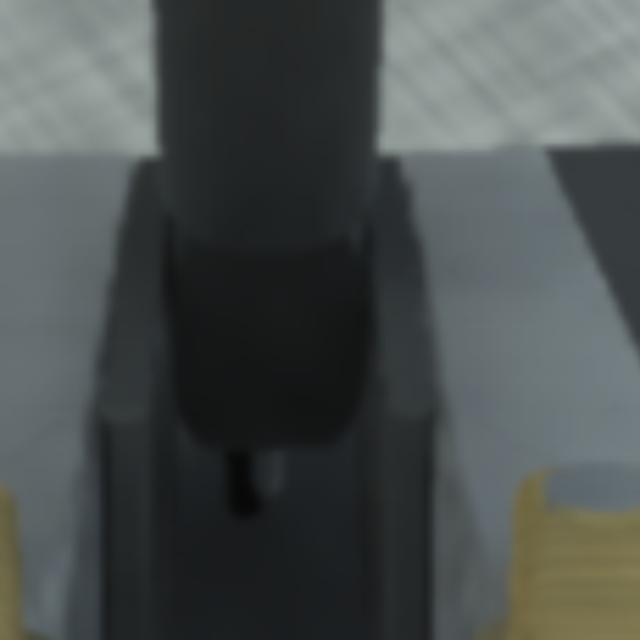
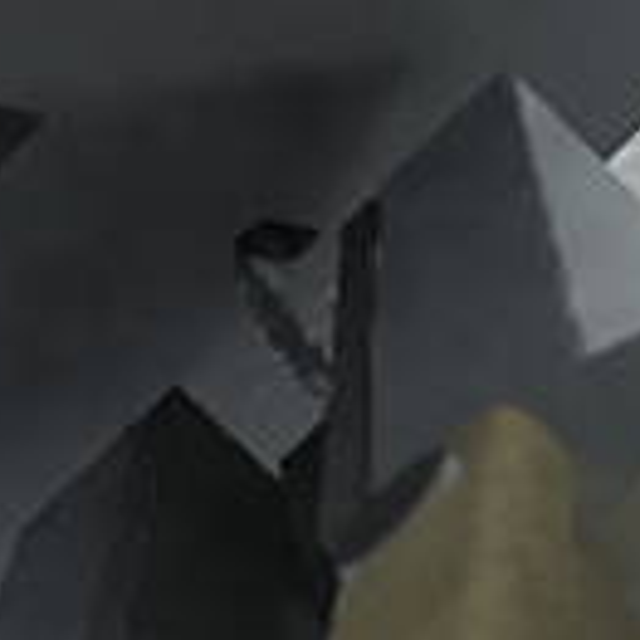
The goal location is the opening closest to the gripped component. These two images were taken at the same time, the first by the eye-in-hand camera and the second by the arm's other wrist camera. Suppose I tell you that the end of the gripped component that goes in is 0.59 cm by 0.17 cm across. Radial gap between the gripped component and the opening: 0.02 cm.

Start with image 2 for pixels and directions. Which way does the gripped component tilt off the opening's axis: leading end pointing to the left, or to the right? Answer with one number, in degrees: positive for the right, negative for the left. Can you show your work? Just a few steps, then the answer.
Leading end at (247, 262)
10 mm back along its center line: (381, 433)
If it were straight, that would be at (381, 433)
The difference has a component of 0.0 px to the right
At about 23.95 px/mm, that's 0.0 / 23.95 = 0.0 mm
Its rear end leans asin(0.0 / 10) = 0° that way
Answer: 0

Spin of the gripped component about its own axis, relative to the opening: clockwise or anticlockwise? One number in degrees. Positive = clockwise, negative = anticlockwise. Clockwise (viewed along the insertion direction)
3

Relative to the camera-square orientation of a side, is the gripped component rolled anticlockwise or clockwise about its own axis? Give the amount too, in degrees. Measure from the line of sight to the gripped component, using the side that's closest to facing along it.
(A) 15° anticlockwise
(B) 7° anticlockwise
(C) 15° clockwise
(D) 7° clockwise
A

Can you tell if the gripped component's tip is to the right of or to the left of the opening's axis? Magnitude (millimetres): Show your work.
Leading end at (247, 262), opening at (276, 240)
Gap along the axis ≈ 0.2 mm
Pushed straight in, it lands at (245, 259)
Its miss has a component of 35.5 px to the left
Scale that way ≈ 23.32 px/mm
Offset = 35.5 / 23.32 = 1.5 mm
Answer: Left, 1.5 mm

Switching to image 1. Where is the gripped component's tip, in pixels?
(268, 480)

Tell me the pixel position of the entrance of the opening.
(243, 470)

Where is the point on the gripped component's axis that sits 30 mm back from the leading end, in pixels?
(268, 133)

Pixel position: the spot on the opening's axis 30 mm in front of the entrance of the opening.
(240, 122)

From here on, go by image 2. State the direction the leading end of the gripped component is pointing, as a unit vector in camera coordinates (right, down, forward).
[-0.62, -0.69, 0.38]

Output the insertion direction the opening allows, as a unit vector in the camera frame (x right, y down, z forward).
[-0.62, -0.69, 0.38]

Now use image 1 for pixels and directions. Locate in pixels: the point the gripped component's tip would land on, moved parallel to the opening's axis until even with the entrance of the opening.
(268, 482)

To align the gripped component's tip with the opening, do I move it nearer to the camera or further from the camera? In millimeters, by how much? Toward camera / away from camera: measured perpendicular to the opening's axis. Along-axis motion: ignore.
Further, 0.8 mm

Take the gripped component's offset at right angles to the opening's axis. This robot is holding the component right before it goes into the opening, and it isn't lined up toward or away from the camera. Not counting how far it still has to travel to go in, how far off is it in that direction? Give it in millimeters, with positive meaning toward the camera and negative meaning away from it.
+0.8 mm
